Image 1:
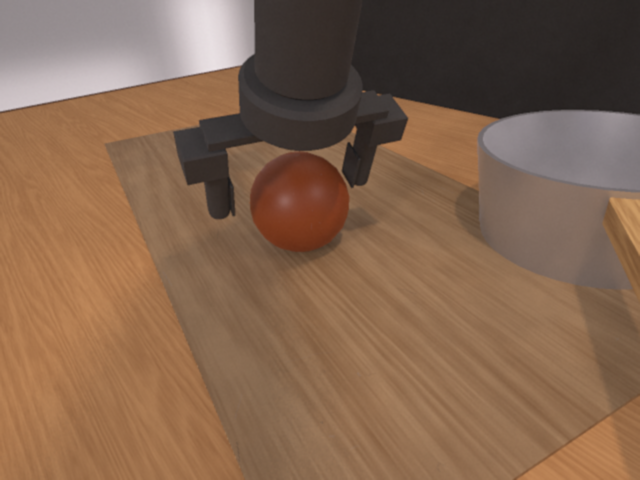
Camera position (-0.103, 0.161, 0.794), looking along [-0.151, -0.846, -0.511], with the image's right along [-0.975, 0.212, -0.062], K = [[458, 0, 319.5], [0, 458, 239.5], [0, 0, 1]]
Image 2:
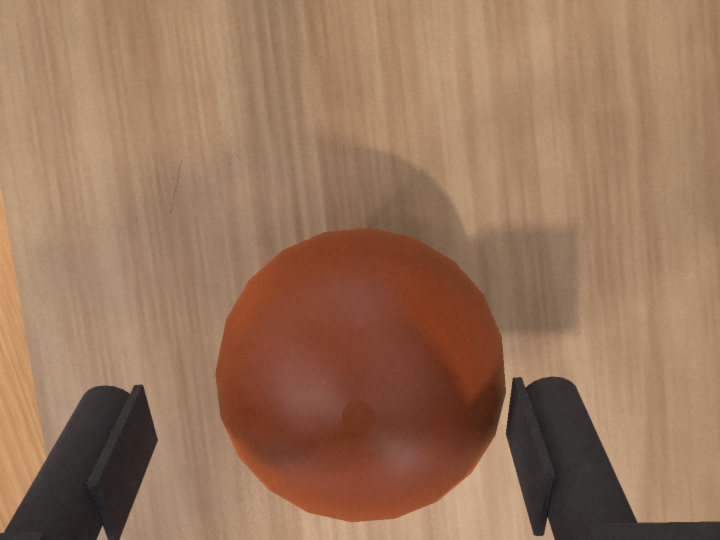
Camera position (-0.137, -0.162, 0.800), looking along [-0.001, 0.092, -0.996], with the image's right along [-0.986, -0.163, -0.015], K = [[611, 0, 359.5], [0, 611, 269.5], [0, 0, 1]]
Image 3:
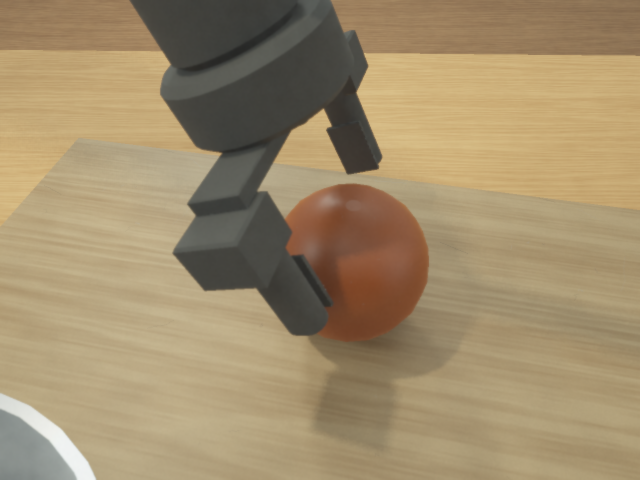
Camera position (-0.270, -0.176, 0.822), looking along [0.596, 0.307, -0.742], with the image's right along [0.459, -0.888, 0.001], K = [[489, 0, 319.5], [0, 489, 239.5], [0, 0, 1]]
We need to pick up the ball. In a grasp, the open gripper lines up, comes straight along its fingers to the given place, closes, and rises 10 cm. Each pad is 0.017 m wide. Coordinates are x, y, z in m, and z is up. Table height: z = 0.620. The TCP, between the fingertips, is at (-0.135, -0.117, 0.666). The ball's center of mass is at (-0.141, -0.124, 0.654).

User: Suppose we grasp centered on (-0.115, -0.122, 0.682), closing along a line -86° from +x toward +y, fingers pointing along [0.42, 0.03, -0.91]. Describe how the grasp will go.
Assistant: It slips out as the fingers close.
